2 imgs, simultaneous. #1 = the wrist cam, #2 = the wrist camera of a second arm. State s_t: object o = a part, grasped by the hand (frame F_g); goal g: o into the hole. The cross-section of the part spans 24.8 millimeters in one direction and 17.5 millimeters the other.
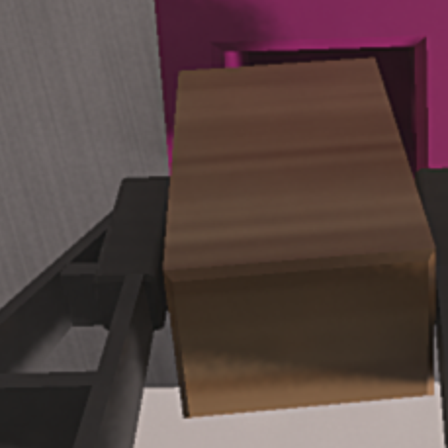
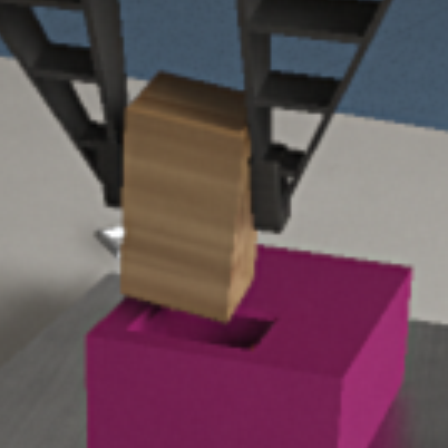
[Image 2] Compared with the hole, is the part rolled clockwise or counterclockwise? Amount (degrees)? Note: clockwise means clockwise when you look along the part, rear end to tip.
0°
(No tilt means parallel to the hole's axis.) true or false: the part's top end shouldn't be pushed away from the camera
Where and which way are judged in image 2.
false
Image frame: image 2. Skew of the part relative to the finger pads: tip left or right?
Left
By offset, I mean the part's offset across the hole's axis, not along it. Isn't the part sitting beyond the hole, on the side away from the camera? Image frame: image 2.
Yes
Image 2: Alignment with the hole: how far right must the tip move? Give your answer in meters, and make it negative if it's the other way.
0.004
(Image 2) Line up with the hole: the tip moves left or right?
Right
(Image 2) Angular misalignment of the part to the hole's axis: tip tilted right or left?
Left
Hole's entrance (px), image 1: (321, 117)
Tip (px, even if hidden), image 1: (281, 123)
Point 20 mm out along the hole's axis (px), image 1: (312, 159)
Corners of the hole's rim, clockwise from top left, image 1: (222, 54), (414, 47), (417, 179), (231, 185)
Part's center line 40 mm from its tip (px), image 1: (301, 300)
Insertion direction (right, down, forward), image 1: [0.02, -0.29, 0.96]
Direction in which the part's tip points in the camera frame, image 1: [-0.11, -0.48, 0.87]
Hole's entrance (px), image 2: (205, 321)
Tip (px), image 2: (186, 289)
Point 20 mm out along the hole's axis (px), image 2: (207, 235)
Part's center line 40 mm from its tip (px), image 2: (197, 129)
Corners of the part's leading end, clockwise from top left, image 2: (151, 257), (248, 283), (224, 322), (124, 295)
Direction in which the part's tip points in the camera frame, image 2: [-0.08, 0.74, 0.66]
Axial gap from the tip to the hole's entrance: 0.006 m
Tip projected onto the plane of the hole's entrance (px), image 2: (186, 316)
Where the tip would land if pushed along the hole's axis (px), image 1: (285, 111)
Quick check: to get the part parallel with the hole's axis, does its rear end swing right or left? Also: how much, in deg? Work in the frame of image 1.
Left, 7°
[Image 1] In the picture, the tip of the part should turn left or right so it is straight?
right
